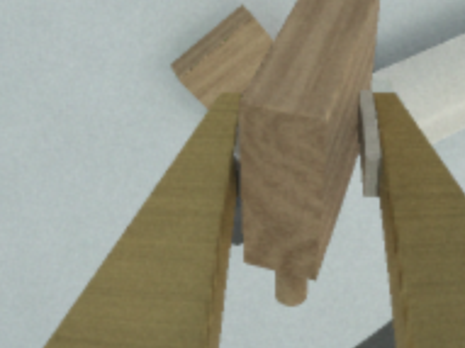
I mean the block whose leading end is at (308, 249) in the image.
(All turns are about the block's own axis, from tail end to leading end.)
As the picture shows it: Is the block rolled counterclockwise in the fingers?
No
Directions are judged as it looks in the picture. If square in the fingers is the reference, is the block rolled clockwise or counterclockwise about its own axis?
Clockwise
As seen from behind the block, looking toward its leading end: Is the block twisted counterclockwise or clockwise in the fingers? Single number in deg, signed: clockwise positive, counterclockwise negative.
+15
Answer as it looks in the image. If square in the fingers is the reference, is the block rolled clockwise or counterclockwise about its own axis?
Clockwise
